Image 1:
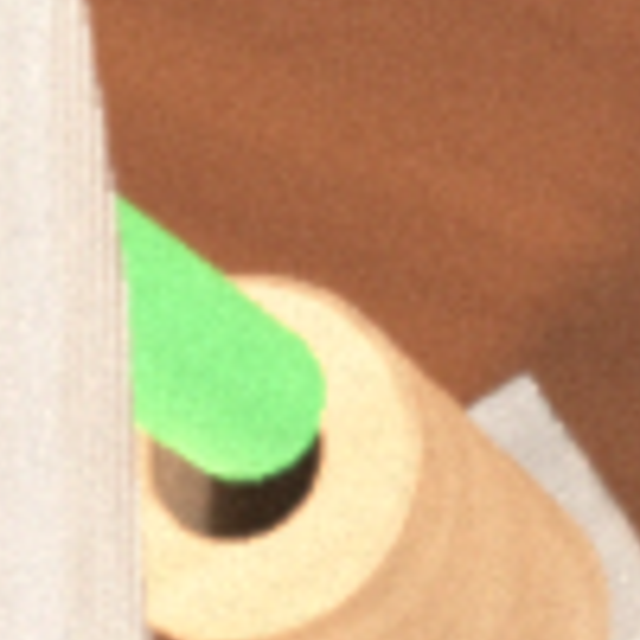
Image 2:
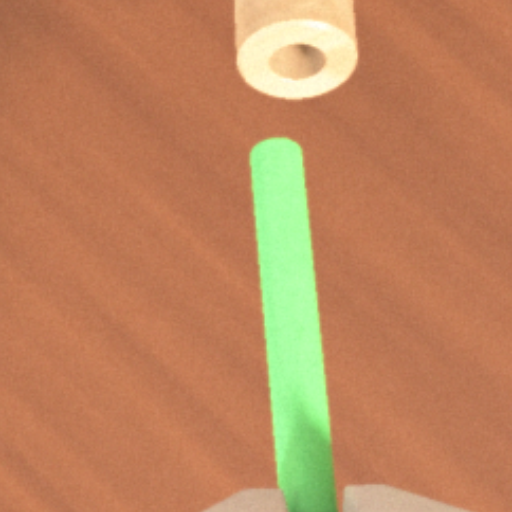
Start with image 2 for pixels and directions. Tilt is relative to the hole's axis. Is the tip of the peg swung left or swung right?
It's swung left.

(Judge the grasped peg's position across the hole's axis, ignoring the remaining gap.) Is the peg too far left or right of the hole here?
left

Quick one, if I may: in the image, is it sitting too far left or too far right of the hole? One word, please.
left
